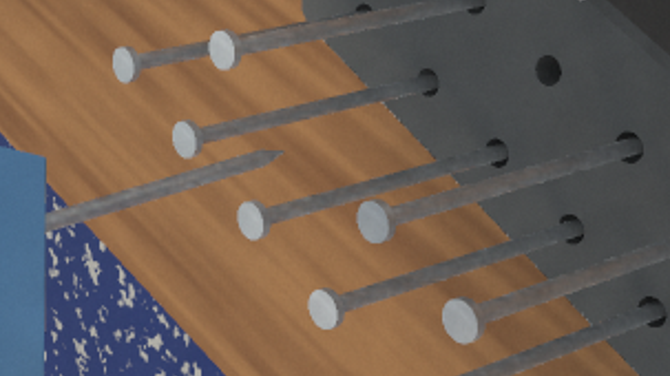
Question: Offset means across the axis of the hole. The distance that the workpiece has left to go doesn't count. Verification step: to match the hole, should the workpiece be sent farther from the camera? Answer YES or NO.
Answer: NO

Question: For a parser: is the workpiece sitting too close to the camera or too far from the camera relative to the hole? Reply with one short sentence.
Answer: It is too far from the camera.

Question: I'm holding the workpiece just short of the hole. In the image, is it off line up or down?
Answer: down

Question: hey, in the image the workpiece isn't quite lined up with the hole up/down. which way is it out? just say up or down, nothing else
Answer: down

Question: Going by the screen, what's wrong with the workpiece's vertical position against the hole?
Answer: It's low

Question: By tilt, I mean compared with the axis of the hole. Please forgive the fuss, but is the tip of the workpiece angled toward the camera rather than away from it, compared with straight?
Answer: Yes

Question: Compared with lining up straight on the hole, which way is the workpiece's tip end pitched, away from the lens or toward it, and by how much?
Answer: Toward the lens, 7°

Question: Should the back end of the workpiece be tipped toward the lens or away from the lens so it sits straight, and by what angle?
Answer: Toward the lens, 7°

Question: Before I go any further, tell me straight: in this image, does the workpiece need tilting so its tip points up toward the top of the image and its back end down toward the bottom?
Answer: No
